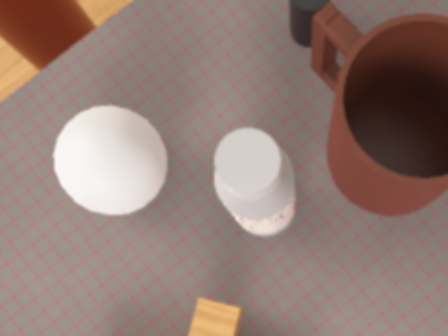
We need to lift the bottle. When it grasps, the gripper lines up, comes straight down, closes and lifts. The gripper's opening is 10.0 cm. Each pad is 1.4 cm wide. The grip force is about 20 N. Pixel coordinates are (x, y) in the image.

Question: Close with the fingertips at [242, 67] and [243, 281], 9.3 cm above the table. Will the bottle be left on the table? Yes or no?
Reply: No
